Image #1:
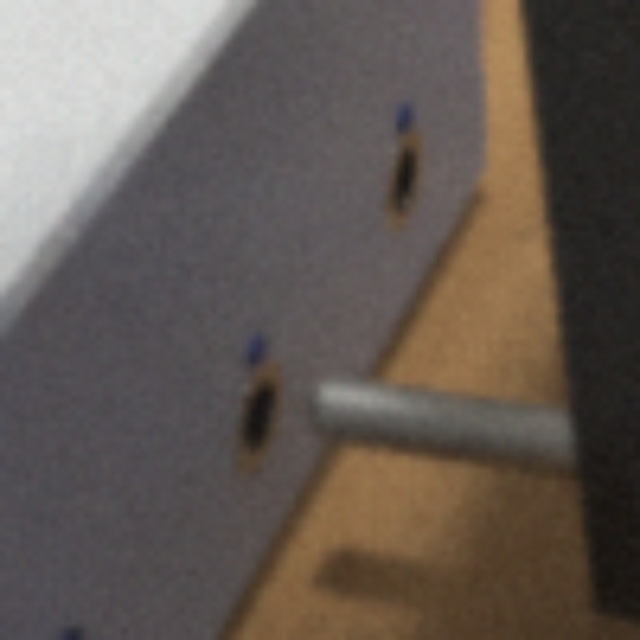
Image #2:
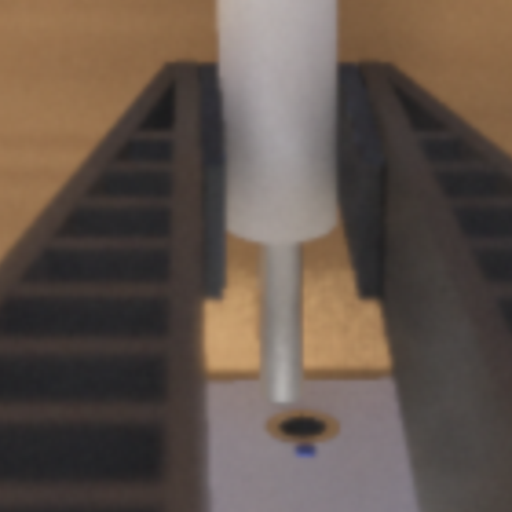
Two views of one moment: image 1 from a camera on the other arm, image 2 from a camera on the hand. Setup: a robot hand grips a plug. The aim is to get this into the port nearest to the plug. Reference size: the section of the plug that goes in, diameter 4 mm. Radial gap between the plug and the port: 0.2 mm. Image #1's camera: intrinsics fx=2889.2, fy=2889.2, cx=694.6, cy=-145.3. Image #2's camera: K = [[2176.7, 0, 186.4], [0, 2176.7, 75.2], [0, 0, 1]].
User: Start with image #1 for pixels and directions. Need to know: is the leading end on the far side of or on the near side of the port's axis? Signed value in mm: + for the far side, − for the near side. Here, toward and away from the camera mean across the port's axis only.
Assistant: +1.4

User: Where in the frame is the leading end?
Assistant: (318, 407)

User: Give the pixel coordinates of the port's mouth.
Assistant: (259, 416)

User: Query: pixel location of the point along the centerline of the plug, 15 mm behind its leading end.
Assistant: (559, 443)

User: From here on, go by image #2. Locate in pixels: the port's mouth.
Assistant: (302, 427)

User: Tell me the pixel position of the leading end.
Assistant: (282, 397)

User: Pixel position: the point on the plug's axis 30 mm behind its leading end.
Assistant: (278, 93)

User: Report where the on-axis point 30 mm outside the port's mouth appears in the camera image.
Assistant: (303, 119)

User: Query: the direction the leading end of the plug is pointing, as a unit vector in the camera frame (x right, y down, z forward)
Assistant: [0.03, 0.94, 0.35]

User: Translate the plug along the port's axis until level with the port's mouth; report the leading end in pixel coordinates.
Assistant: (282, 427)

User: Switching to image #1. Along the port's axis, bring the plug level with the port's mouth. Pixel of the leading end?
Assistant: (271, 397)
